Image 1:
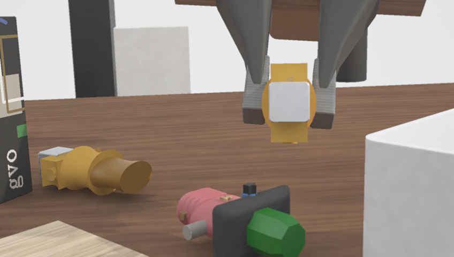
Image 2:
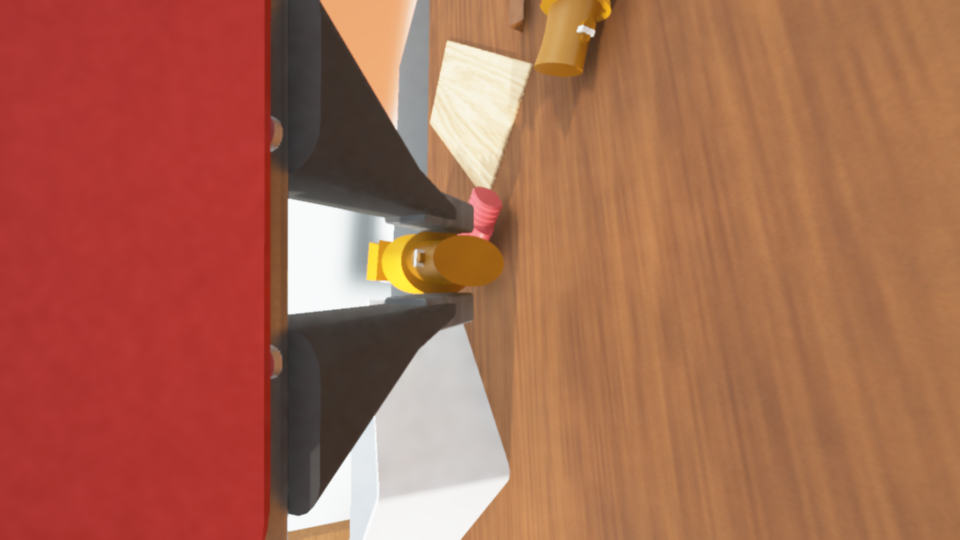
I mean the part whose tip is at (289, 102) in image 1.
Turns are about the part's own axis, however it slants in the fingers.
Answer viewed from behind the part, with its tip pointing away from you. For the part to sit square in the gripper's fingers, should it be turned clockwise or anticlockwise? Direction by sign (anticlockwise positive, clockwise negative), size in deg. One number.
4.3
